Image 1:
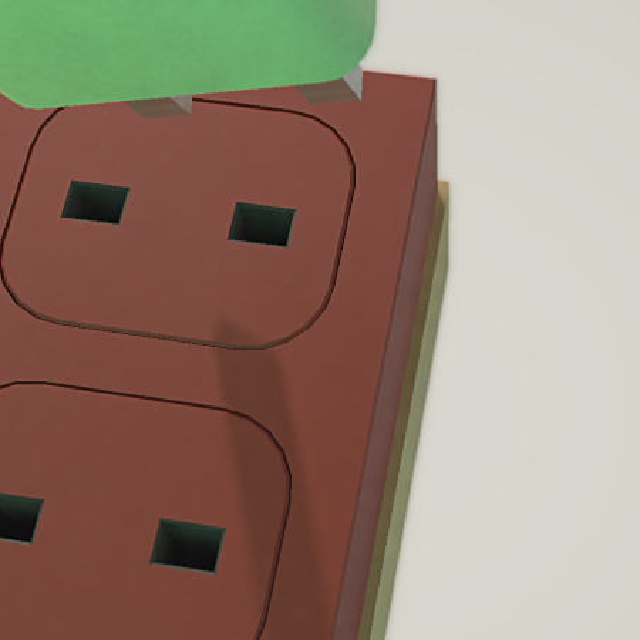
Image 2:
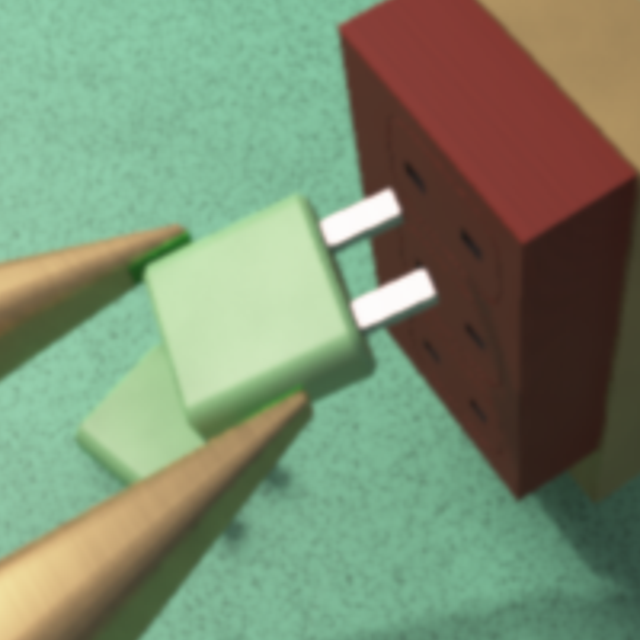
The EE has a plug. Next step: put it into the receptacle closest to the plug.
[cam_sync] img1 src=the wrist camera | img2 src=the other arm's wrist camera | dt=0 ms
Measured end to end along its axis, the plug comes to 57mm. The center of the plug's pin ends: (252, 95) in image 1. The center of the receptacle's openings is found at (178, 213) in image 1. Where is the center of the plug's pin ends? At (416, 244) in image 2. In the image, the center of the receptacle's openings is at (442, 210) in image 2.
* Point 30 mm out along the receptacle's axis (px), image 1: (124, 72)
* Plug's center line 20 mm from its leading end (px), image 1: (176, 20)
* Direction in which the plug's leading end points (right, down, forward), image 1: [0.31, 0.17, 0.94]
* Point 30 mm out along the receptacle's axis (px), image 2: (328, 279)
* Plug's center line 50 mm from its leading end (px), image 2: (203, 344)
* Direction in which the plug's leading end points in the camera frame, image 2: [0.91, -0.42, -0.04]
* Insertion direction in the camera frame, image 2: [0.82, -0.52, 0.25]
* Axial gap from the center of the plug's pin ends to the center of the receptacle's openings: 12.7 mm
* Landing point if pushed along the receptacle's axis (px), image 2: (465, 214)
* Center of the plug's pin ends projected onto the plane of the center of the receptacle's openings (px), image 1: (266, 153)

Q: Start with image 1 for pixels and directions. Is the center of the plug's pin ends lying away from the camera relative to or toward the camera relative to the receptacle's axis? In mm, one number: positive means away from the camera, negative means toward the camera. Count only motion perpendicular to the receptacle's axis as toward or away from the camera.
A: 5.1

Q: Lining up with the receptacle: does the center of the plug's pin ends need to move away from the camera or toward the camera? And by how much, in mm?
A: Toward, 5.1 mm

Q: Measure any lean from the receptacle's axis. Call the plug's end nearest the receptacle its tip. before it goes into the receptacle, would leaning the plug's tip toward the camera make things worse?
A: no

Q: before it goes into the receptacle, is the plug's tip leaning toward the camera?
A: no

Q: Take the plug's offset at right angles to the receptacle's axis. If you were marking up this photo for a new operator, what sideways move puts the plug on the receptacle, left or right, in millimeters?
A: Left, 13.1 mm

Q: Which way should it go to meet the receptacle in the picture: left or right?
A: Left

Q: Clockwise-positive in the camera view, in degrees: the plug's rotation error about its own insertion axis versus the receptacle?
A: -5°

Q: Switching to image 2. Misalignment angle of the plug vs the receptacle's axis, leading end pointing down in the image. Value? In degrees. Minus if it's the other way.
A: 6

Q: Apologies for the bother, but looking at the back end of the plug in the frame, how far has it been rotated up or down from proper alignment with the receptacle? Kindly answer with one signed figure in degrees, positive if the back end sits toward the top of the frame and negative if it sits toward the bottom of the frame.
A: +6°

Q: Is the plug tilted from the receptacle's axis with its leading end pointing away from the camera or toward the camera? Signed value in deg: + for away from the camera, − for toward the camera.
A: -18

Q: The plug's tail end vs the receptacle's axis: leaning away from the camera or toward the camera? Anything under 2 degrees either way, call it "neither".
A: Away
